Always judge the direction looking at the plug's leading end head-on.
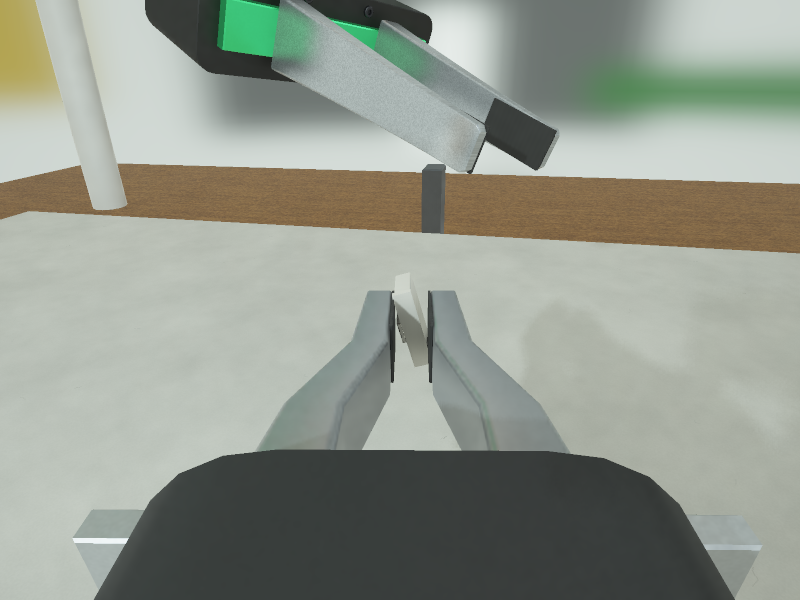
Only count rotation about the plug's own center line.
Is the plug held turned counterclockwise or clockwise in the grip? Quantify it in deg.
clockwise, 15 degrees
